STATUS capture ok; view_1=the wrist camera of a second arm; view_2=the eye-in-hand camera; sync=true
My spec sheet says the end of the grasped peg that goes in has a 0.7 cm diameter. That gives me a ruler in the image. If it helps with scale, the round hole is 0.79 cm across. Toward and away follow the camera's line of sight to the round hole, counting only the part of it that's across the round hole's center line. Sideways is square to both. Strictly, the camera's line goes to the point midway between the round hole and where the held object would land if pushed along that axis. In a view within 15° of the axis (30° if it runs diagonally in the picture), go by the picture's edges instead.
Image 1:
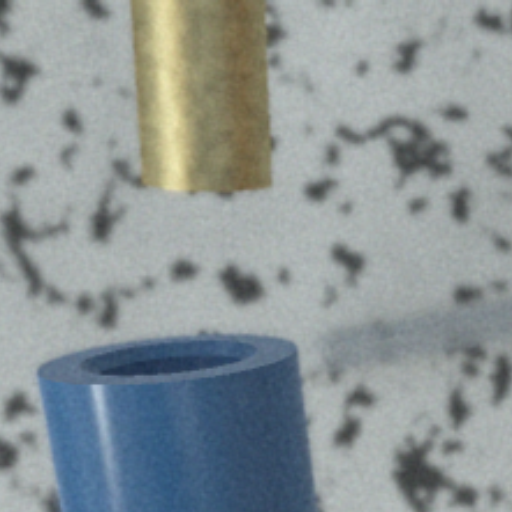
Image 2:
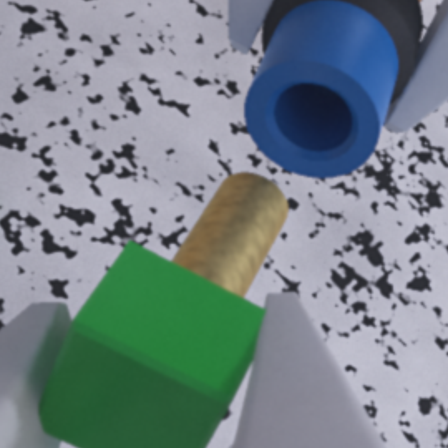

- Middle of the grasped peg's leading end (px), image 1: (207, 183)
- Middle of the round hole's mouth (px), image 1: (169, 357)
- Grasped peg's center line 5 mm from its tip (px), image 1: (202, 89)
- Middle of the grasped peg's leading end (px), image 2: (252, 203)
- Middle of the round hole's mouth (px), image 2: (312, 121)
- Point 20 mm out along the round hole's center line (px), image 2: (266, 244)
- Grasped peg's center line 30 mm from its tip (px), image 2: (130, 411)
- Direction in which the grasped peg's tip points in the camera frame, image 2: [0.13, -0.60, 0.79]
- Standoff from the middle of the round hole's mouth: 8.4 mm
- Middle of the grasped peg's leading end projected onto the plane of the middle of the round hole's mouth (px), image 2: (272, 155)
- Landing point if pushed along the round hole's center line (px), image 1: (229, 335)
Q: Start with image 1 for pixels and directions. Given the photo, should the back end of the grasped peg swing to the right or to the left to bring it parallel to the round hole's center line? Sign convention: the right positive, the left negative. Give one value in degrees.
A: -5
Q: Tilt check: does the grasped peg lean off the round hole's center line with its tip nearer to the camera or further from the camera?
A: Further
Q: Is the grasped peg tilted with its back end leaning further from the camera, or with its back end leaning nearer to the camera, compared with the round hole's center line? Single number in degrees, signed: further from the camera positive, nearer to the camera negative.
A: -2
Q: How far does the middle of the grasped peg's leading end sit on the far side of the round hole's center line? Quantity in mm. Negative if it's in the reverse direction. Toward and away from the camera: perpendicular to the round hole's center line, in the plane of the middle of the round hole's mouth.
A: 5.1
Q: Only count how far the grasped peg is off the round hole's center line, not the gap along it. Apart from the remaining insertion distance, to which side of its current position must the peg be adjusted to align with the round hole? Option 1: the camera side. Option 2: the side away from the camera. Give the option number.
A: 1
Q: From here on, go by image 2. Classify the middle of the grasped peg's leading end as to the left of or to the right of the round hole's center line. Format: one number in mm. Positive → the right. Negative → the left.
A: -2.5
